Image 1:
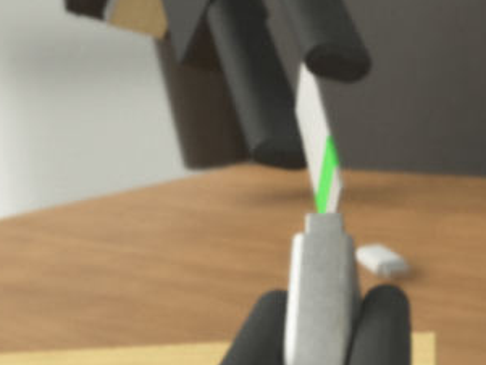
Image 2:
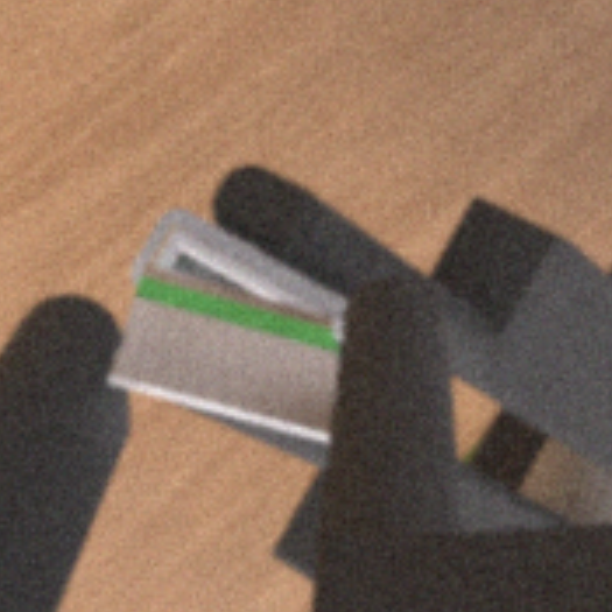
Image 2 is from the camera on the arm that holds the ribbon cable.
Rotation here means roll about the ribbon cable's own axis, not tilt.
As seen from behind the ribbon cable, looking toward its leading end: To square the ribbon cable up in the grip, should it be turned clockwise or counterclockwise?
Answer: counterclockwise
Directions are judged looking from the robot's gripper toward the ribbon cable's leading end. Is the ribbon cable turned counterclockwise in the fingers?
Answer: no
